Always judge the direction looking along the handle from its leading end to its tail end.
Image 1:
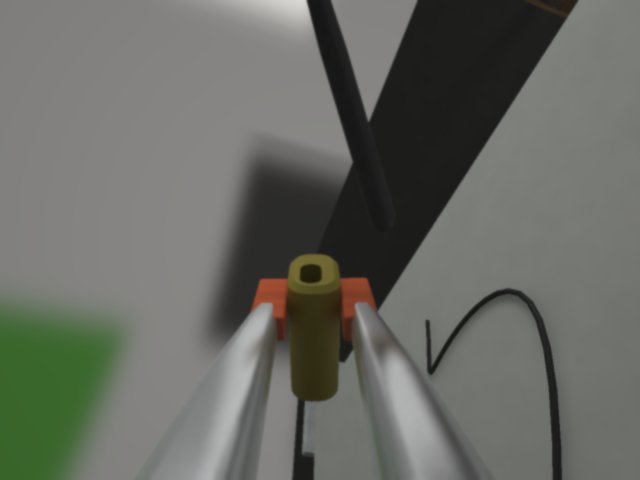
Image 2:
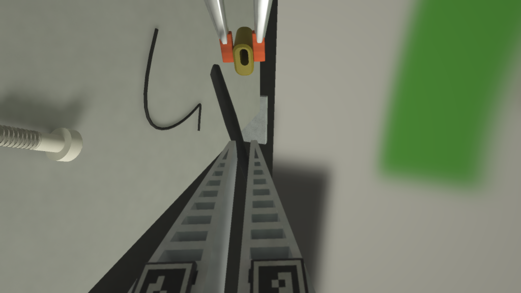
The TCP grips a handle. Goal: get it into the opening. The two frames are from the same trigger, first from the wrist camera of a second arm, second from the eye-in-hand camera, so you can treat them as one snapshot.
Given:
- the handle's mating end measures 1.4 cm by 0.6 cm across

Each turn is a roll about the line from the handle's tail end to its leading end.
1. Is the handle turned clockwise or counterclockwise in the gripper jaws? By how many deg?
31 degrees counterclockwise
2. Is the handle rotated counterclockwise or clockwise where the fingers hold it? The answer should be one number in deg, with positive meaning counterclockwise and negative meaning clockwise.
31
